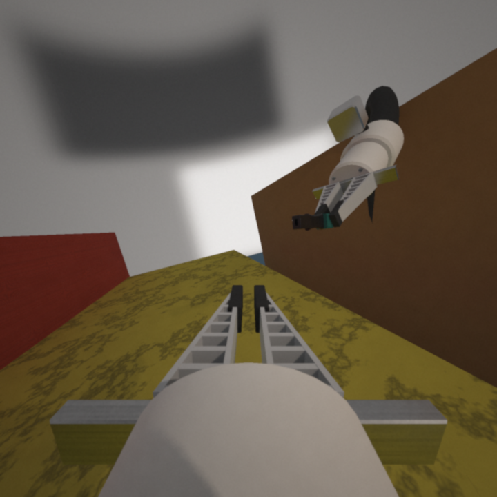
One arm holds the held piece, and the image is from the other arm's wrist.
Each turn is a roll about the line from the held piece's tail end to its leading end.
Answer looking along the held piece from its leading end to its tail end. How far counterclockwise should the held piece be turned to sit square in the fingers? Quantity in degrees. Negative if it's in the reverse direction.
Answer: 0
